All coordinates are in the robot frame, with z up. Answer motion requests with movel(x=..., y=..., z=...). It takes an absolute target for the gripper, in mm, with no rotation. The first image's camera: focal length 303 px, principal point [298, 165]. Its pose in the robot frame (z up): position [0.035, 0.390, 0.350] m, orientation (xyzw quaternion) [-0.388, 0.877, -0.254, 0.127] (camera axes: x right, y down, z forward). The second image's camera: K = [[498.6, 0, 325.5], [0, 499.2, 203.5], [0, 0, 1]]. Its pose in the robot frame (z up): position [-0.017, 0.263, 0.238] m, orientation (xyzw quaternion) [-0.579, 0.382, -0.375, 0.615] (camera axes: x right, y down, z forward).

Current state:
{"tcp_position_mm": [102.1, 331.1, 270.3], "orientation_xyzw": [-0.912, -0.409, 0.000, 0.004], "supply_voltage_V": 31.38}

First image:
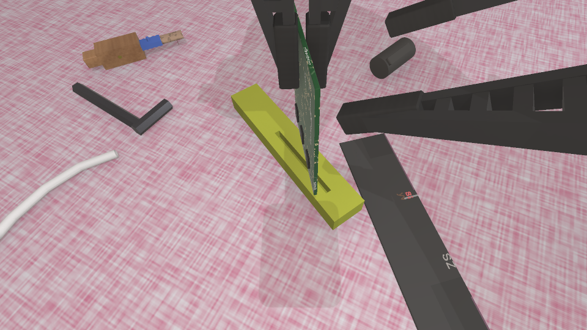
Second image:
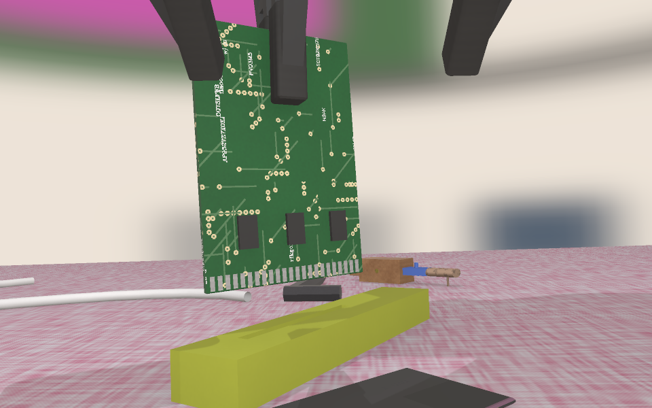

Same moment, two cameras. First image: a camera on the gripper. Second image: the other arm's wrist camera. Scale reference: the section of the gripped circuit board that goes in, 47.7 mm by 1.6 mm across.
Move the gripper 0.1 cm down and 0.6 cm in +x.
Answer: movel(x=108.1, y=331.1, z=269.3)

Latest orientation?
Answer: [-0.912, -0.409, 0.000, 0.004]
